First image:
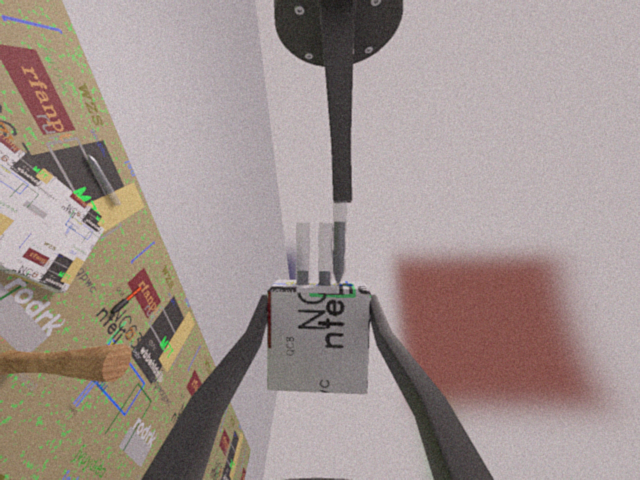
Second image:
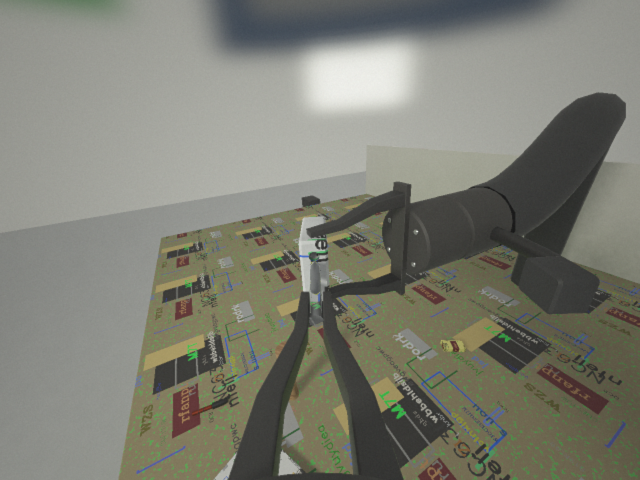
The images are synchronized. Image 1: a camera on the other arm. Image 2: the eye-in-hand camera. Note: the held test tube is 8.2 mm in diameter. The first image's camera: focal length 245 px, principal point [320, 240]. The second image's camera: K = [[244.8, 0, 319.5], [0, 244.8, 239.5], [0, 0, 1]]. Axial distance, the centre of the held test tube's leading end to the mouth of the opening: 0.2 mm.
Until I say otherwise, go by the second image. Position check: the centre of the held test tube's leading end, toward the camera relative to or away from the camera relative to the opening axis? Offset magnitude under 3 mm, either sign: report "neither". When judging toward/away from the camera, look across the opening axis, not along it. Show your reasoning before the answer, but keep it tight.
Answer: The second image: tip at [314, 262], opening at [314, 256]
The first image: tip at [338, 284], opening at [346, 284]
Let g be the gap along the axis, d the offset away from the second image's camera, and s the offset to the right in the second image
s ≈ 0.6 mm
In the second image it looks 4.5 mm out along the axis: 0.46 g + 0.89 d = 4.5
In the first image it looks 0.0 mm out along the axis: 0.97 g - 0.25 s = 0.0
Solving: g = 0.2 mm, d = 5.0 mm
Answer: away
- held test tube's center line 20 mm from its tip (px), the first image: [338, 251]
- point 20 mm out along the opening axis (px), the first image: [347, 252]
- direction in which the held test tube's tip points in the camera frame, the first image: [-0.02, 1.00, 0.09]
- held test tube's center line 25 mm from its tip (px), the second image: [315, 279]
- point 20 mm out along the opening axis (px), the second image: [313, 269]
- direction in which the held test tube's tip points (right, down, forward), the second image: [-0.03, -0.40, 0.92]
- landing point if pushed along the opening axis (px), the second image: [314, 262]
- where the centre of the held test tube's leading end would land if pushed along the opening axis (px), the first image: [338, 284]
